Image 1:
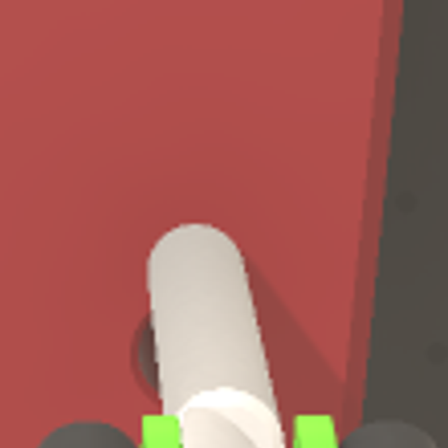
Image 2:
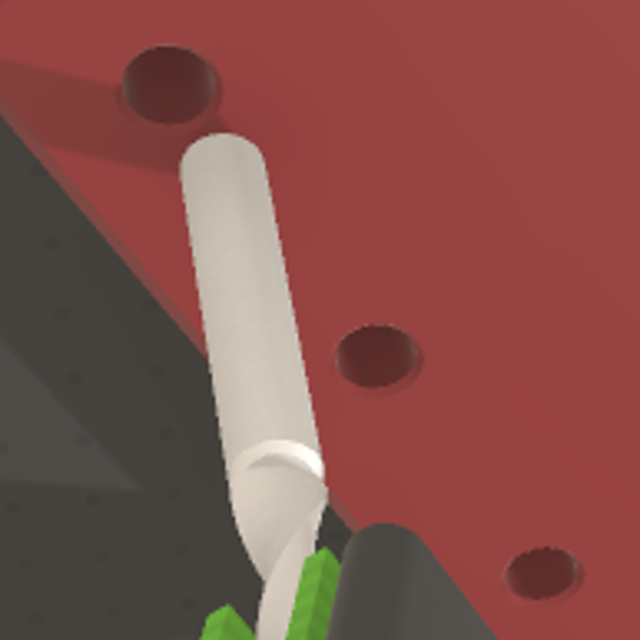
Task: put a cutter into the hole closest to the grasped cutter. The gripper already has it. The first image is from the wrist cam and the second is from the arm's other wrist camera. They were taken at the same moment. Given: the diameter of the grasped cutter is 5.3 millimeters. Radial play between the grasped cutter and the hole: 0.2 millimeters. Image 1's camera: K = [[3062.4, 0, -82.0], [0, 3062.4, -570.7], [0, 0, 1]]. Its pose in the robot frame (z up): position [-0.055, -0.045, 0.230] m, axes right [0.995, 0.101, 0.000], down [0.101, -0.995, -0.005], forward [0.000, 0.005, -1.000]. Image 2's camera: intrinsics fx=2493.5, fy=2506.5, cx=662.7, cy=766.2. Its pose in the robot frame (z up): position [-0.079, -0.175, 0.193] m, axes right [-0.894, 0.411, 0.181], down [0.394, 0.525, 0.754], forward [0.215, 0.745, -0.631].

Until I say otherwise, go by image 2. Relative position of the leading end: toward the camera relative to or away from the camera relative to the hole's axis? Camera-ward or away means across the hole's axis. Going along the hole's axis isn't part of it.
Away
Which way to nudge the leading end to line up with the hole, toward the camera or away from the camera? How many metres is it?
Toward, 0.0045 m
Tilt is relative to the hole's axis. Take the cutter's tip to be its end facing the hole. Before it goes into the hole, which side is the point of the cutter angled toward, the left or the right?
It's angled toward the left.
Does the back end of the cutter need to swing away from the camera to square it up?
Yes
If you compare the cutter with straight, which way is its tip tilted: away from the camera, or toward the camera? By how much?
Away from the camera, 1.5 degrees
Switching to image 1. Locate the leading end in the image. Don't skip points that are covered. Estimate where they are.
(195, 269)
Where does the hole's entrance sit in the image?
(189, 355)
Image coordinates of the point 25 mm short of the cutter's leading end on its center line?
(220, 414)
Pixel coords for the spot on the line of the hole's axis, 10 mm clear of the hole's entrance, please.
(206, 412)
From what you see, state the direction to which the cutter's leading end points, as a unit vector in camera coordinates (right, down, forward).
[0.04, 0.00, 1.00]
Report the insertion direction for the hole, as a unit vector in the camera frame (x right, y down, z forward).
[0.00, 0.00, 1.00]
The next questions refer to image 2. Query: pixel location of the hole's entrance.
(168, 90)
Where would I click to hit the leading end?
(221, 165)
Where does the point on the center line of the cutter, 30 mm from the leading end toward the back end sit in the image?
(276, 480)
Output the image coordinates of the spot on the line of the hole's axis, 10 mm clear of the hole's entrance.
(178, 189)
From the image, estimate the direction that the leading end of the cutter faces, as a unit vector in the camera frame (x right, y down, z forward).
[-0.22, -0.73, 0.65]
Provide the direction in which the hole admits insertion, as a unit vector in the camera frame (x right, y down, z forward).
[-0.18, -0.75, 0.63]
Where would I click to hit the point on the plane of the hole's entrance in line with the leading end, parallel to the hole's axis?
(219, 148)
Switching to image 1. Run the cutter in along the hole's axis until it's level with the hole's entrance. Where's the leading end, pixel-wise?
(192, 261)
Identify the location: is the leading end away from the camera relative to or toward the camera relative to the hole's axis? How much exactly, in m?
Toward, 0.0050 m
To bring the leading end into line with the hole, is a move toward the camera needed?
No
